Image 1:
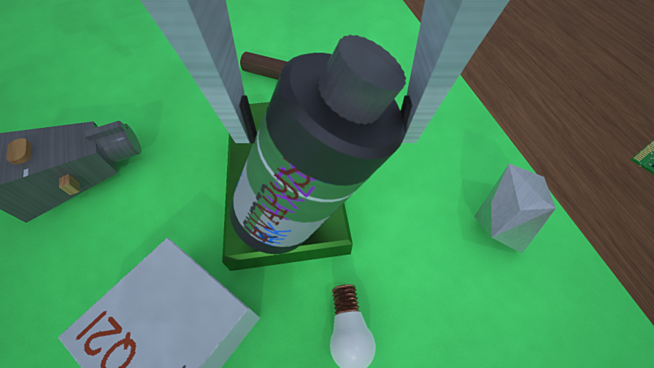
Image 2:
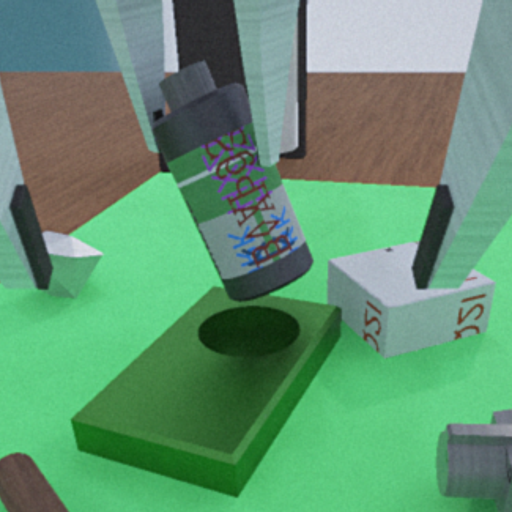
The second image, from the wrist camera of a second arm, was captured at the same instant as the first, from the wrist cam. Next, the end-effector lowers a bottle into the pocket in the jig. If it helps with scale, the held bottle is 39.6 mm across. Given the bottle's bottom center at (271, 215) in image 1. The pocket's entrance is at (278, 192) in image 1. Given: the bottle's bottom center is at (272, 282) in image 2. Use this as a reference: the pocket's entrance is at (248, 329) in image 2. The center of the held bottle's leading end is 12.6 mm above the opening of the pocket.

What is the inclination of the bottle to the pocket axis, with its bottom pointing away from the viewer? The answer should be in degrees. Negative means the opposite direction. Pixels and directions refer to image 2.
-13

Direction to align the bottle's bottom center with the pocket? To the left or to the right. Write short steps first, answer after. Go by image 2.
Bottom at (272, 282), pocket at (248, 329)
Gap along the axis ≈ 12.6 mm
Pushed straight in, it lands at (273, 309)
Its miss has a component of 25.1 px to the right
Scale that way ≈ 2.34 px/mm
Offset = 25.1 / 2.34 = 10.7 mm
=> Left

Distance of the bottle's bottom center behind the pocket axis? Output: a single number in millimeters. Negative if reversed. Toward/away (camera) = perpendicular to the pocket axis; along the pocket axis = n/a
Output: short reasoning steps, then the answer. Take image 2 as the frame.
Image 2: bottom at (272, 282), pocket at (248, 329)
Image 1: bottom at (271, 215), pocket at (278, 192)
Let g be the gap along the axis, d the offset away from image 2's camera, and s the offset to the right in image 2
s ≈ 10.7 mm
In image 2 it looks 19.5 mm out along the axis: 0.87 g + 0.5 d - 0.01 s = 19.5
In image 1 it looks -9.7 mm out along the axis: 0.54 g - 0.81 d - 0.22 s = -9.7
Solving: g = 12.5 mm, d = 17.4 mm
=> +17.4
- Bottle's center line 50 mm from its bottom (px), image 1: (312, 154)
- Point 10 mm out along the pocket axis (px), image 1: (276, 182)
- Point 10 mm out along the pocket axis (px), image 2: (247, 308)
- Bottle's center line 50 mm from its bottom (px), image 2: (224, 171)
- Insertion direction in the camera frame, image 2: [0.05, 0.83, 0.56]
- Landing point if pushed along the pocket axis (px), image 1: (275, 226)
